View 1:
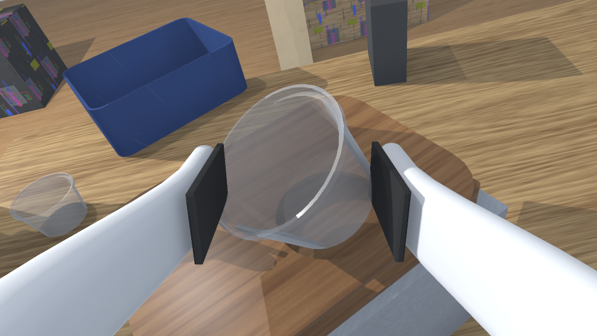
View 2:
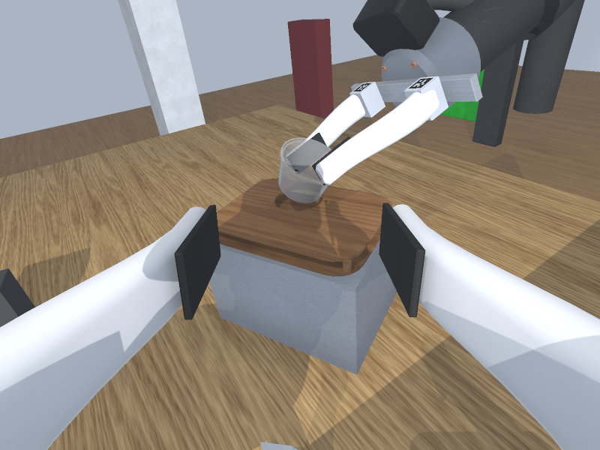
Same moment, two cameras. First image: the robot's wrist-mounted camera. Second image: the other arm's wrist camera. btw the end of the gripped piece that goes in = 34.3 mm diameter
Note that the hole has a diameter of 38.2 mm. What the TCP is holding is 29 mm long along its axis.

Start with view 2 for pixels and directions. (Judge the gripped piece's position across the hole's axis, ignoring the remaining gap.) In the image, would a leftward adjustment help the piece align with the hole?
Yes
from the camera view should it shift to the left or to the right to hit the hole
to the left
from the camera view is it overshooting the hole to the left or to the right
to the right
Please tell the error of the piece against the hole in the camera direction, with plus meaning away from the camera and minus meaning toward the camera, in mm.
+1 mm
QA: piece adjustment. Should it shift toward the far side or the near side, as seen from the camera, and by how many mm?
Near side, 1 mm
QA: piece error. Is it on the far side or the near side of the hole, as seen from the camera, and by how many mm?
Far side, 1 mm
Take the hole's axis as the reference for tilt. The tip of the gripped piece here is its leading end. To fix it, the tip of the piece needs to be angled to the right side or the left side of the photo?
It needs to be angled to the right side.
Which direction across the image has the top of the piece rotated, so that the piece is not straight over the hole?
Right
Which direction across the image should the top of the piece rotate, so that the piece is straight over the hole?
Left
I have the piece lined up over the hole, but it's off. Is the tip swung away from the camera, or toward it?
Away from the camera.
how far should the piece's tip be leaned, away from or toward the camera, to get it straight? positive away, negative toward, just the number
-19.3°
